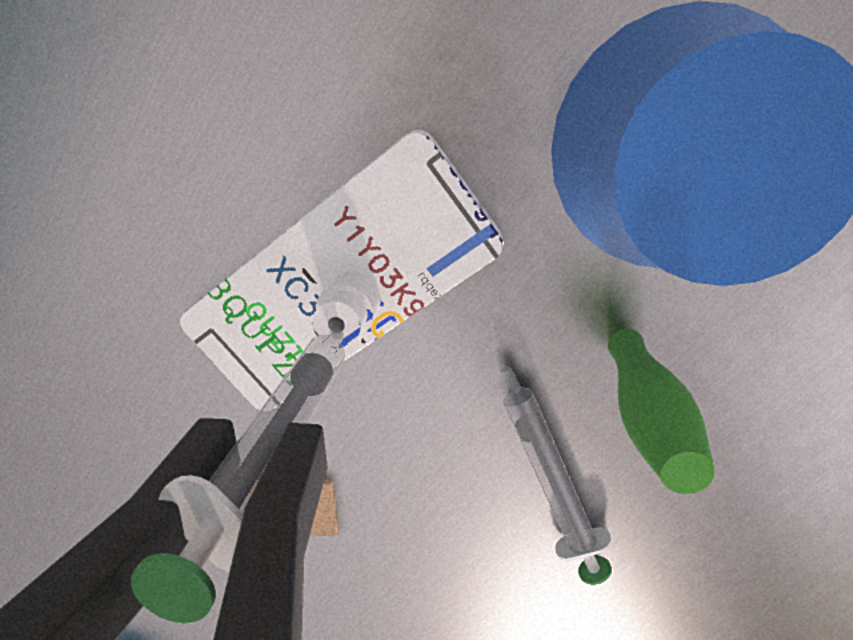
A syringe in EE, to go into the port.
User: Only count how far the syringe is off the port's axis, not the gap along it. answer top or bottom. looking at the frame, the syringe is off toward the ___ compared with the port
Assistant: bottom
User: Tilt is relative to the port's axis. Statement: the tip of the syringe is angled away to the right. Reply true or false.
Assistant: true
